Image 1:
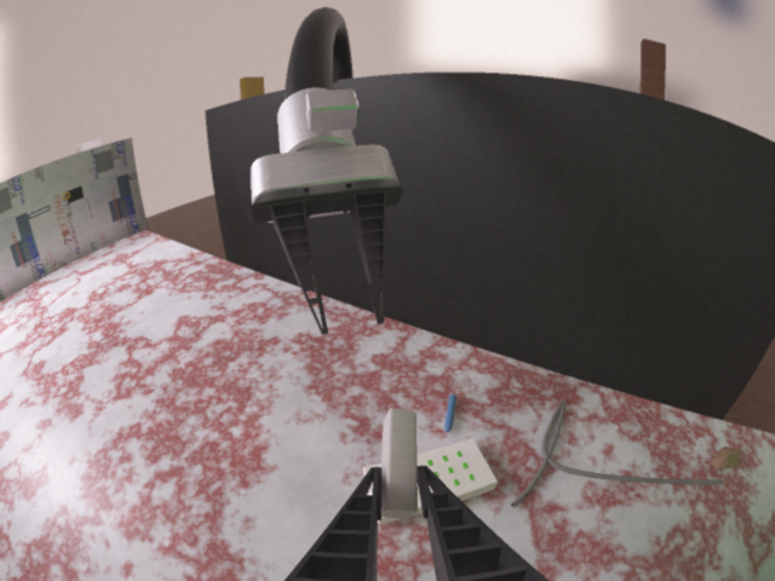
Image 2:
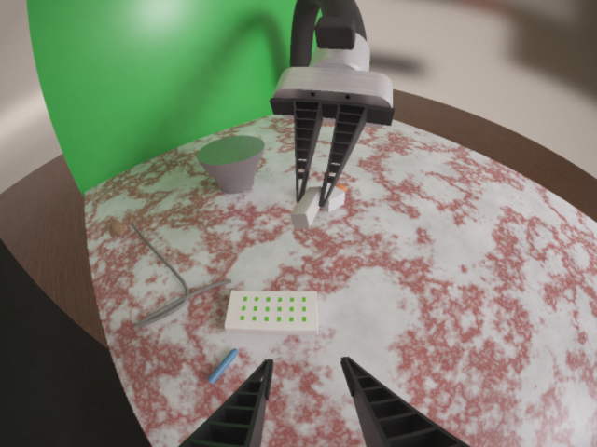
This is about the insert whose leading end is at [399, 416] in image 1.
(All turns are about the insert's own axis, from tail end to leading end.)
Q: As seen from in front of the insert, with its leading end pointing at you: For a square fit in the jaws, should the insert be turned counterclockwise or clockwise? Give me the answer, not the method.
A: Clockwise
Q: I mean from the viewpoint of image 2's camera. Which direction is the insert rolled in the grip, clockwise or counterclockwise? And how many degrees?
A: 15 degrees counterclockwise
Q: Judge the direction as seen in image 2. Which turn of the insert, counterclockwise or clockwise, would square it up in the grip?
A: Clockwise
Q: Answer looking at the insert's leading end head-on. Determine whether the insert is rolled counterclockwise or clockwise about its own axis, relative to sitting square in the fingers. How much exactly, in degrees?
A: 15 degrees counterclockwise
